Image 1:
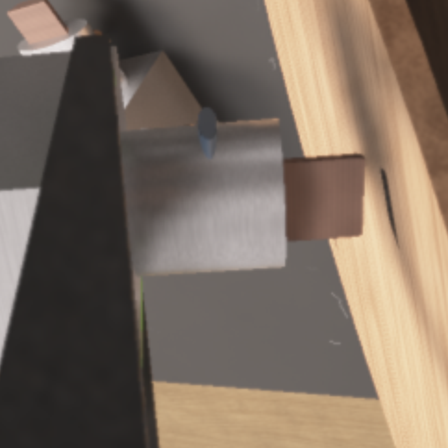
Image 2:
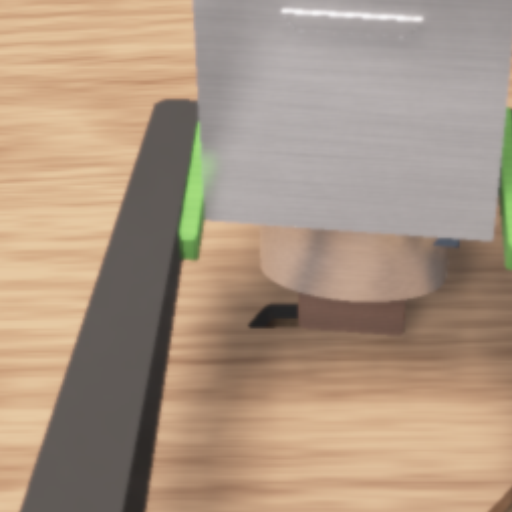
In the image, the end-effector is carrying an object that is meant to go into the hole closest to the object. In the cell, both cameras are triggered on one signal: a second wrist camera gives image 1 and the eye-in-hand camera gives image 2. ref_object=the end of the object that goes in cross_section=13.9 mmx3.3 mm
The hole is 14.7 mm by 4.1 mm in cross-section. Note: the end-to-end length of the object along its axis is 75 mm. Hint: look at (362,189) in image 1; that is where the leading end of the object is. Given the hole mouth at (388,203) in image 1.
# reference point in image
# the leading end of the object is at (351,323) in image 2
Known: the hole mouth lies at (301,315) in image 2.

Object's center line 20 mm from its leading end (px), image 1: (203,200)
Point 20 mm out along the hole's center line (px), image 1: (242,244)
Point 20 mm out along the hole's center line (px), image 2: (274,224)
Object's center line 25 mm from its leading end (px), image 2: (355,184)
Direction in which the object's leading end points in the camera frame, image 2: [-0.01, 0.79, 0.61]
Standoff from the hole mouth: 4 mm
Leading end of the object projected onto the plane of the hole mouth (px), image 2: (355,338)
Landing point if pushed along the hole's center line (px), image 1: (390,181)
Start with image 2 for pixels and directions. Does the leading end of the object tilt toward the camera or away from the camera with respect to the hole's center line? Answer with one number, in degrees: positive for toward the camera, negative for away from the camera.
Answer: +5
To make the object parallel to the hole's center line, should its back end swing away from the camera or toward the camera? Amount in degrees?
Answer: Toward, 5°
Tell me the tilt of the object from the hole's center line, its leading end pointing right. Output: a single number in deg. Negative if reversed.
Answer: -11
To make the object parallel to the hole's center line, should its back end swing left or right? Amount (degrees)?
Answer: Left, 11°
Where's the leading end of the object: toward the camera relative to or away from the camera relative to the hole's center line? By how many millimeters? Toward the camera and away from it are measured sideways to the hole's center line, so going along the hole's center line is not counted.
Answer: Toward, 6 mm
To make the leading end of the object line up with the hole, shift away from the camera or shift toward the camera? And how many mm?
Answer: Away, 6 mm
